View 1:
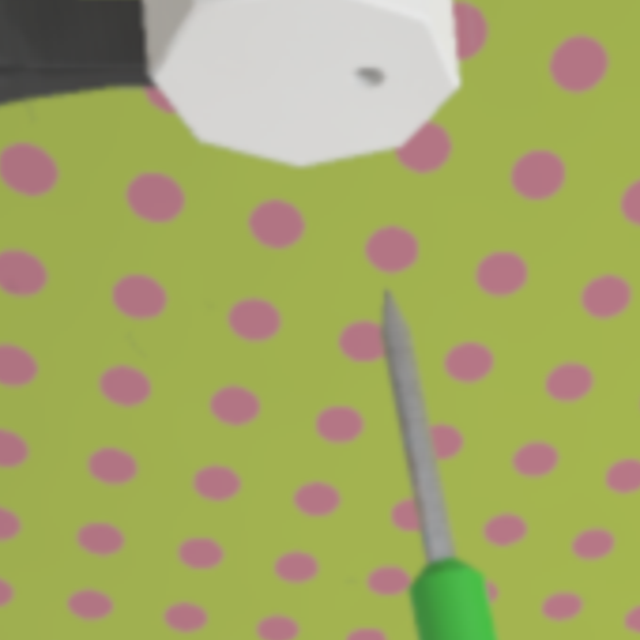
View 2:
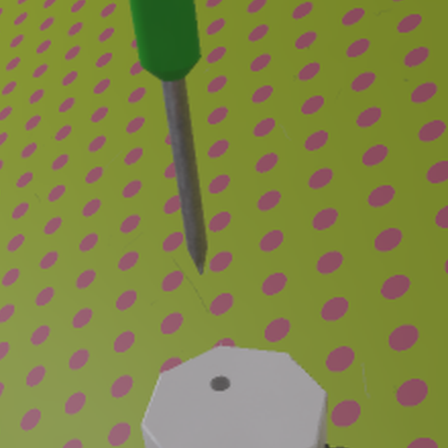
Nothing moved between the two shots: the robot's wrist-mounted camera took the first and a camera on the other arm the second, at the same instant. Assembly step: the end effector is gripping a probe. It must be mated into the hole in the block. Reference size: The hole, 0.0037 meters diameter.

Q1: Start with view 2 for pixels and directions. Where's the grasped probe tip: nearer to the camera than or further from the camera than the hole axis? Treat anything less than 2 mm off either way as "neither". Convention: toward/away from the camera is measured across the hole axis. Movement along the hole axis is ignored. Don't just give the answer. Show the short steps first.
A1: View 2: tip at (201, 274), hole at (220, 383)
View 1: tip at (386, 289), hole at (367, 77)
Let g be the gap along the axis, d the offset away from view 2's camera, and s the offset to the right in view 2
s ≈ -1.2 mm
In view 2 it looks 16.7 mm out along the axis: 0.71 g + 0.71 d = 16.7
In view 1 it looks 0.0 mm across the axis (right is positive): 0.97 d - 0.23 s = 0.0
Solving: g = 23.8 mm, d = -0.3 mm
=> neither
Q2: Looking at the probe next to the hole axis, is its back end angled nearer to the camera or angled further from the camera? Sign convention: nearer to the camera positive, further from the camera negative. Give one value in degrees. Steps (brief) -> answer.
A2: If it were straight, the probe would be seen about 52° from end-on
It's seen about 58° from end-on
Its back end leans 58 - 52 = 6° further from the camera, so its tip points nearer to the camera
=> -6
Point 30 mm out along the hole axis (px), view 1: (392, 351)
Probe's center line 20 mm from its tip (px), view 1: (424, 475)
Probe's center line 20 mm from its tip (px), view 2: (183, 146)
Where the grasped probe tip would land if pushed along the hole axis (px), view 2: (213, 385)
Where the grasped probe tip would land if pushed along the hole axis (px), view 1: (367, 70)
